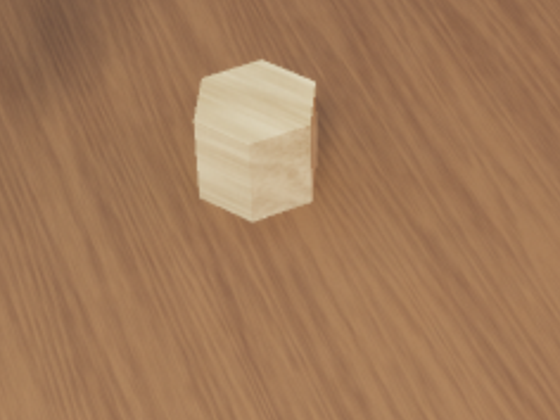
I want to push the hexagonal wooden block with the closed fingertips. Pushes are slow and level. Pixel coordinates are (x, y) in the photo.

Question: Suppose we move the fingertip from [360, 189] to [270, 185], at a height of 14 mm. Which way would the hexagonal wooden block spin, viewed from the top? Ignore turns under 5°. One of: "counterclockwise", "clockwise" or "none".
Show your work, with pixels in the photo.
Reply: In the photo, it goes mostly left.
The center of mass is at [257, 140]. Projected to the push's height, it's at [257, 152].
The push's line passes below the center of mass.
Pushing left, below the center of mass, turns it clockwise.
Answer: clockwise
